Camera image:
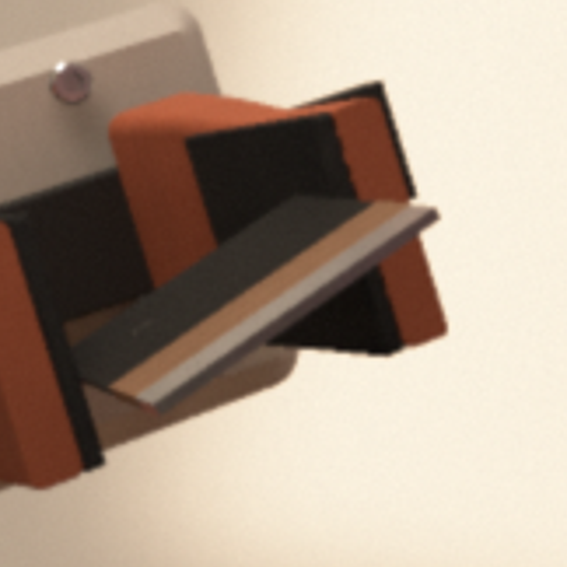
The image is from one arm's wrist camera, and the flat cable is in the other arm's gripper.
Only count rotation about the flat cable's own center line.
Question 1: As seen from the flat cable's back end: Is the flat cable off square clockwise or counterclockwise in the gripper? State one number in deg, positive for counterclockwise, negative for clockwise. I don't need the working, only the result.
-15
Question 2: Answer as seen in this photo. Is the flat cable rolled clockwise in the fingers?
no
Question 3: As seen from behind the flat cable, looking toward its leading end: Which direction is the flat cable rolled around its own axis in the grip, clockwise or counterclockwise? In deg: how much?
clockwise, 15°
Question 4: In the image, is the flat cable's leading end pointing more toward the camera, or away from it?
toward
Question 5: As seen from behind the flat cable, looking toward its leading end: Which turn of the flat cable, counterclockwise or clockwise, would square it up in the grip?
counterclockwise
